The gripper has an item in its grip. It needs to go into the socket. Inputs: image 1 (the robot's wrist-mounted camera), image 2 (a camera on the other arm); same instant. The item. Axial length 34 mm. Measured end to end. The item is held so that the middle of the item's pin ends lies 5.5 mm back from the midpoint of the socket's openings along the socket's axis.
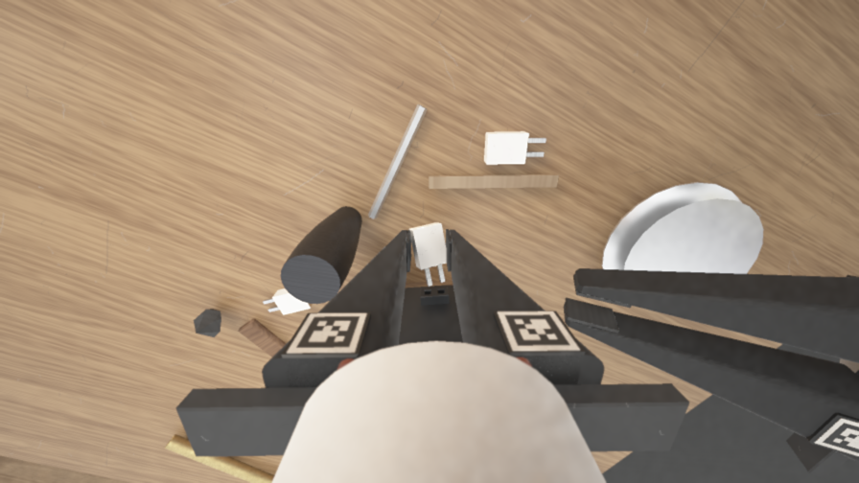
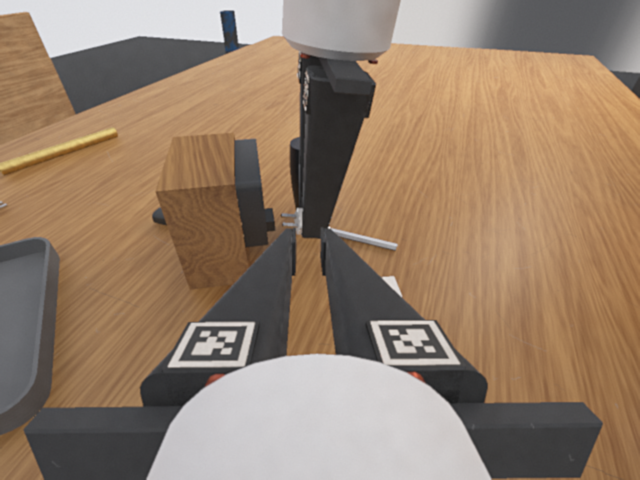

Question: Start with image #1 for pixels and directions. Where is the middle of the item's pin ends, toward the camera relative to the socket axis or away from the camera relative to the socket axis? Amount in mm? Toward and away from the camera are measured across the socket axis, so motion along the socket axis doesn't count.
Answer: Away, 0.6 mm
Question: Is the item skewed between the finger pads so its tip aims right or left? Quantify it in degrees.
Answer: Right, 11°
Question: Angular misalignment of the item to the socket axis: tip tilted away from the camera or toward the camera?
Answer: Toward
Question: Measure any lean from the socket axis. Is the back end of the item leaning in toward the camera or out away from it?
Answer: away
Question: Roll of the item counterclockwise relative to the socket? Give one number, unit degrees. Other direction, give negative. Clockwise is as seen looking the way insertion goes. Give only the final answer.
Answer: 21
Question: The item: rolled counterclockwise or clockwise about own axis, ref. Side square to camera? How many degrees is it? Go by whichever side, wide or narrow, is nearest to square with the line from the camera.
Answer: Counterclockwise, 17°
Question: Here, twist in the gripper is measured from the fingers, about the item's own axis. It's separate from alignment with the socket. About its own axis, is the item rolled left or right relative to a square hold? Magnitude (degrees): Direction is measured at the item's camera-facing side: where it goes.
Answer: Right, 18°
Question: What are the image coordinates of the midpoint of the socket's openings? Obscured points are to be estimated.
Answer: (434, 291)
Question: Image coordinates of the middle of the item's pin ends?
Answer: (436, 283)
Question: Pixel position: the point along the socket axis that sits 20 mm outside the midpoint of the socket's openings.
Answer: (431, 262)
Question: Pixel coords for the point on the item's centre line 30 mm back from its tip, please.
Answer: (426, 233)
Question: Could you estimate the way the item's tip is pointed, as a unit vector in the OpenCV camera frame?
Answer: [0.19, 0.97, 0.18]
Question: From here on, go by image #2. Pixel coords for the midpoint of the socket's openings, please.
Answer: (274, 219)
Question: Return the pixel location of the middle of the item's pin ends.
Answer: (282, 220)
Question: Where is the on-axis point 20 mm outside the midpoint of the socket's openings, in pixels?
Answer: (301, 216)
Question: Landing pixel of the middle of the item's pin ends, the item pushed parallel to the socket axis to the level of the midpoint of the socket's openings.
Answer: (274, 221)
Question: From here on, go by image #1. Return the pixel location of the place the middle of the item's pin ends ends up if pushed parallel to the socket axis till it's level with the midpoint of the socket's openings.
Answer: (436, 290)
